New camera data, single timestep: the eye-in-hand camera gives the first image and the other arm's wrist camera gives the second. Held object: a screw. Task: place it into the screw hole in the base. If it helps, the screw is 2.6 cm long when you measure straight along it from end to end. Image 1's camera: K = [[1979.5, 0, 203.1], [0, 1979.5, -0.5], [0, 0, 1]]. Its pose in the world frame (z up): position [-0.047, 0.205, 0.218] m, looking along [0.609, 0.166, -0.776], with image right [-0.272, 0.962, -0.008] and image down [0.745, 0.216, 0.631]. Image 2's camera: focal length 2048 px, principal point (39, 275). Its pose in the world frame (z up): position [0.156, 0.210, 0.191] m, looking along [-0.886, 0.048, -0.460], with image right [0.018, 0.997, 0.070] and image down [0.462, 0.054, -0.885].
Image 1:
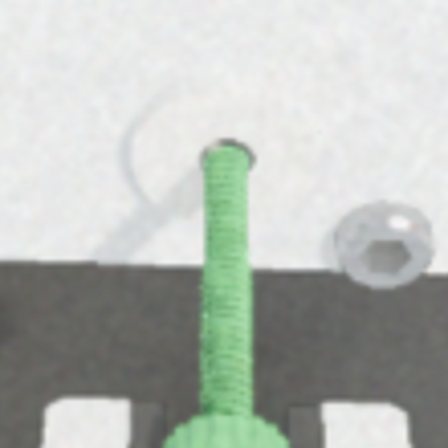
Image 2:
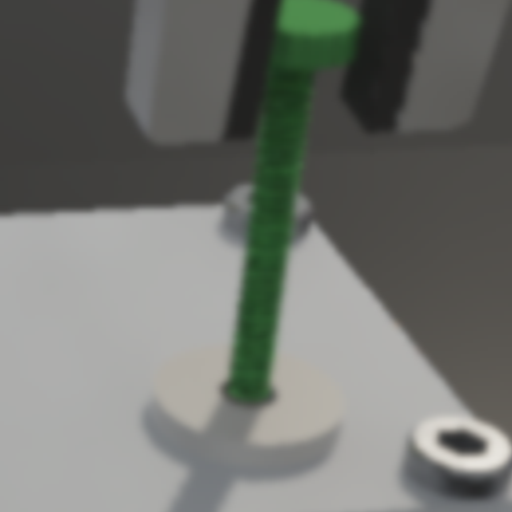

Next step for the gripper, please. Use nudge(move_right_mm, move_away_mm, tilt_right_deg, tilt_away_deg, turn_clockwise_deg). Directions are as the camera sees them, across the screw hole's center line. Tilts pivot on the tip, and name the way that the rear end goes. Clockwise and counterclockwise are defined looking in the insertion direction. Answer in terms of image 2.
nudge(0.0, 0.0, 0, 0, 0)
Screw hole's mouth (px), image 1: (227, 159)
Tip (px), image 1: (226, 161)
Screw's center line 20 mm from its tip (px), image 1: (226, 399)
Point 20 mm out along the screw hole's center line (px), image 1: (227, 397)
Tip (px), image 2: (248, 390)
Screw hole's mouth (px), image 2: (248, 392)
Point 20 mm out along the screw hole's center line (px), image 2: (287, 110)
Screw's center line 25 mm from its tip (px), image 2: (297, 30)
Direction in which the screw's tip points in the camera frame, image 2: [-0.07, 0.88, 0.46]
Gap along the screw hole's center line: 0.1 mm
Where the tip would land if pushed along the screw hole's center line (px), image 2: (247, 392)
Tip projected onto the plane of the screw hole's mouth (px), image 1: (226, 160)
